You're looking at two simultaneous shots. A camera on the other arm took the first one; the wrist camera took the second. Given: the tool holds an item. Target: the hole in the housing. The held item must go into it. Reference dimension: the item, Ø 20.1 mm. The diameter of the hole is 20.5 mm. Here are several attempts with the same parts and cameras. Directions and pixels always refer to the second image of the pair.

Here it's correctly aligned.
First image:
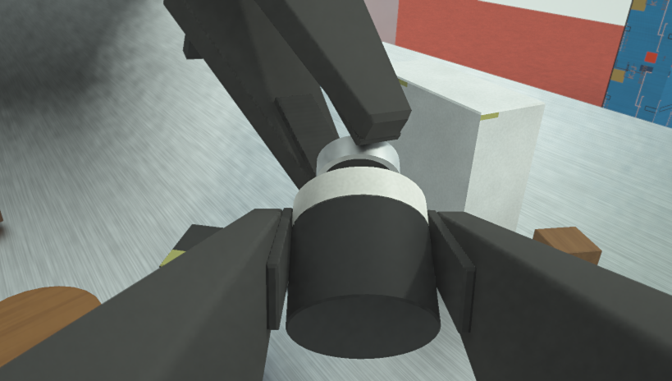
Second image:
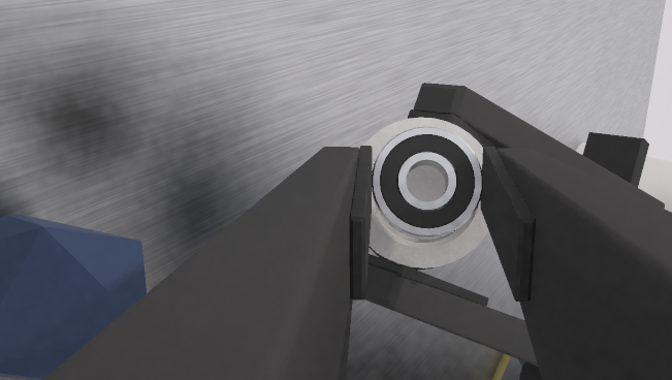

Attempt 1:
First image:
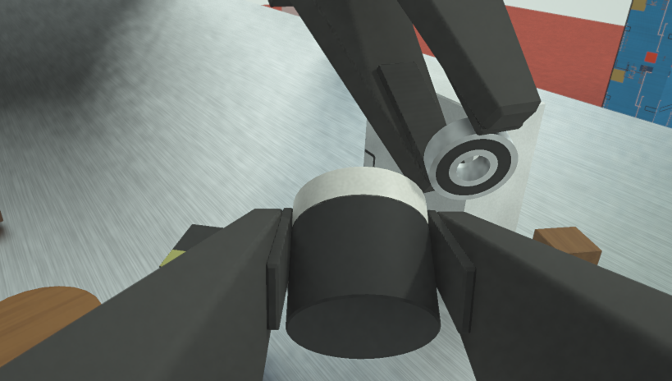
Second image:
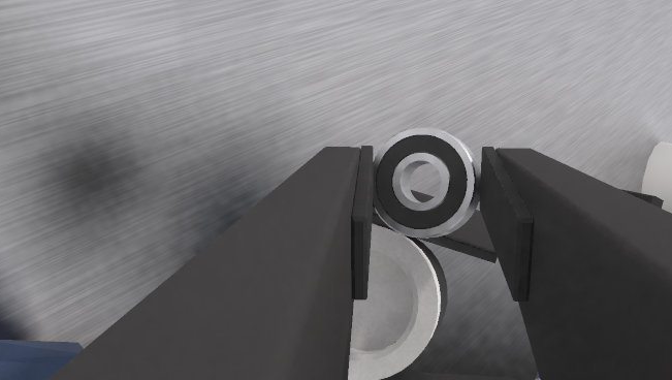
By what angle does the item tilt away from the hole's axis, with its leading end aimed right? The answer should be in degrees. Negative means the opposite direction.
+9
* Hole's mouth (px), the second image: (361, 301)

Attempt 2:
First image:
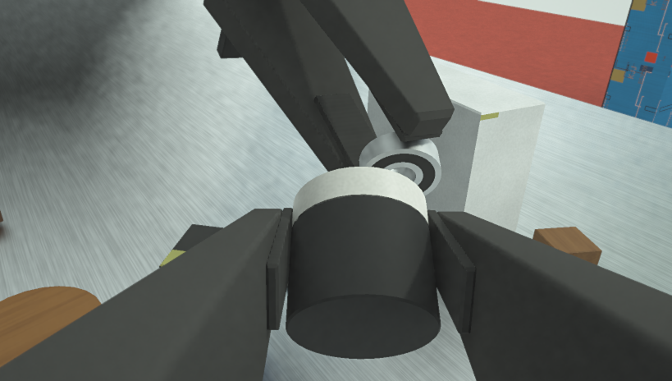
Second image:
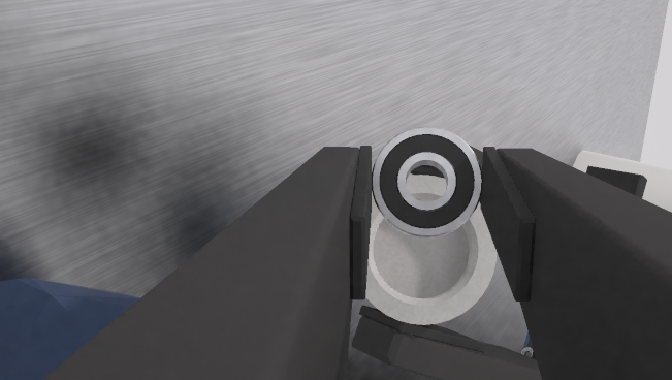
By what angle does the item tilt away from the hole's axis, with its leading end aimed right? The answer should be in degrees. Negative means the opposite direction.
+2
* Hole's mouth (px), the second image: (422, 248)

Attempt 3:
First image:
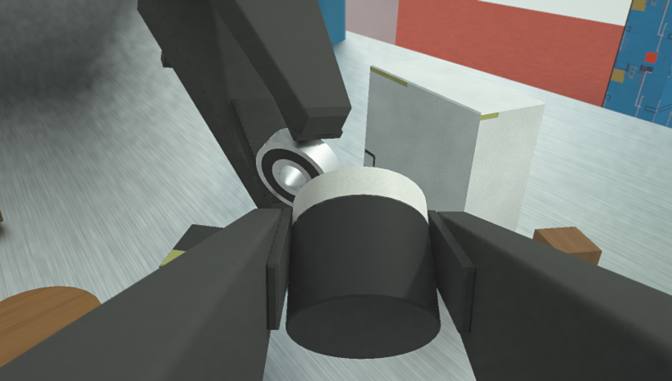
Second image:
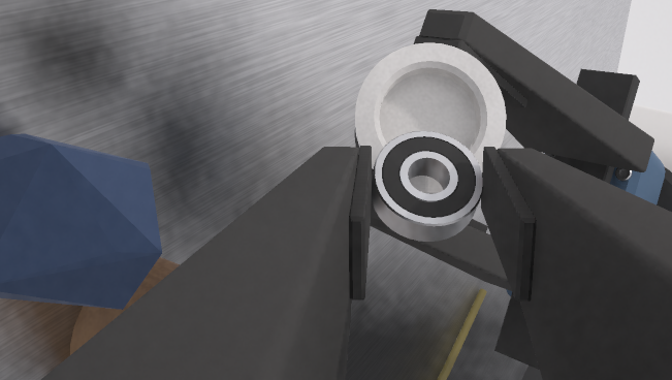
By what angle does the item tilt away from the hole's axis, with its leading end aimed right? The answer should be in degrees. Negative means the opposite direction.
-4
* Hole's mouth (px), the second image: (430, 116)

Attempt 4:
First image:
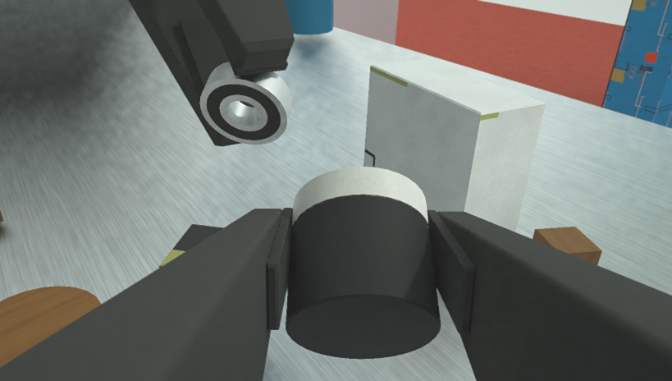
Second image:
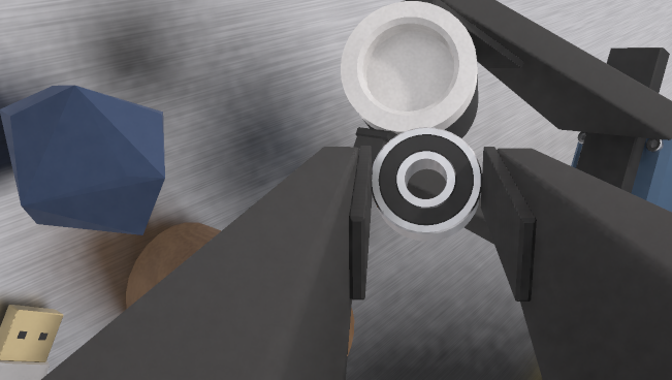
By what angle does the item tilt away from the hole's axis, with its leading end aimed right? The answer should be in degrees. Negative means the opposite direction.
-3
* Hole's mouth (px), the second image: (407, 65)
